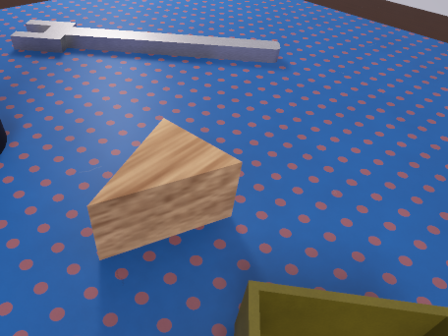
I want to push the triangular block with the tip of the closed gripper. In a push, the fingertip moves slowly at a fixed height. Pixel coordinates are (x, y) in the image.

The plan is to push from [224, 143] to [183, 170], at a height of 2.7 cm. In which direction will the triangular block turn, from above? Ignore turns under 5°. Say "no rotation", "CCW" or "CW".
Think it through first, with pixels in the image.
In the image, it goes mostly left.
The center of mass is at [167, 187]. Projected to the push's height, it's at [167, 180].
The push's line passes through the center of mass.
Pushing left, through the center of mass, slides it with almost no turn.
Answer: no rotation
